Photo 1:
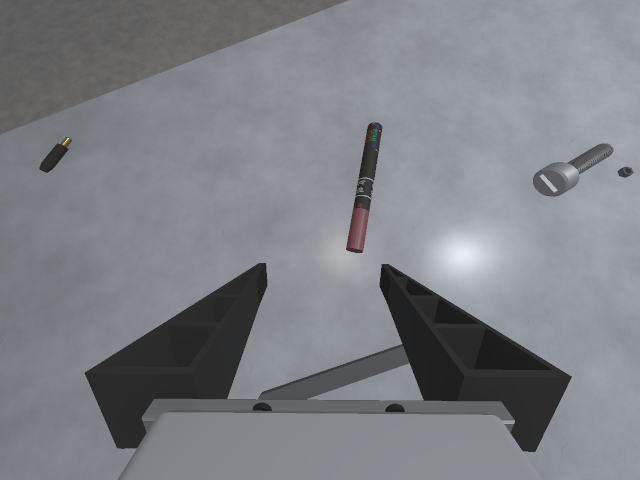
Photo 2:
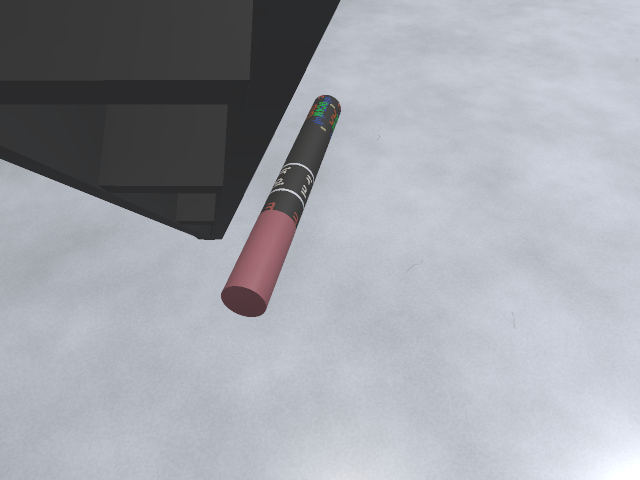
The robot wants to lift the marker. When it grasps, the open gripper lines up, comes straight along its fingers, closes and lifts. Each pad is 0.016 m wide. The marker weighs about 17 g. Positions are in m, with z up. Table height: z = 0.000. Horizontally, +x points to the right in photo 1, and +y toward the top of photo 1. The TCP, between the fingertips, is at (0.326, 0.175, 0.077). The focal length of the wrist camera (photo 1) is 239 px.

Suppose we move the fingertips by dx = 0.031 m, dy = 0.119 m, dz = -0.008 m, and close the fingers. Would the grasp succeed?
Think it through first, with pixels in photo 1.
Open fingertips: (316, 123) and (406, 124)
Their height above the table: 0.070 m
Way in: clear.
Between the pads: nothing. They close 0.060 m short of it.
Answer: No

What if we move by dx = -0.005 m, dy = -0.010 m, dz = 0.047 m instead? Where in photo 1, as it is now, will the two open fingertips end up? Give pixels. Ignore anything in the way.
(229, 283) and (397, 285)

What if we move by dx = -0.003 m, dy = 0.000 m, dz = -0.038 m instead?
(273, 280) and (364, 281)

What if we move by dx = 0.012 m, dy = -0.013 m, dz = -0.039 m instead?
(291, 297) and (384, 298)

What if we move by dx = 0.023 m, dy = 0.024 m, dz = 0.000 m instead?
(304, 236) and (413, 237)

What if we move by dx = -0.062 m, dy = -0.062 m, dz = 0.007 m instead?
(140, 390) and (274, 391)

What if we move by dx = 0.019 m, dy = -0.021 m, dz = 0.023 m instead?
(291, 309) and (430, 310)

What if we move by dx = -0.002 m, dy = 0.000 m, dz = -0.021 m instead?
(270, 277) and (370, 278)
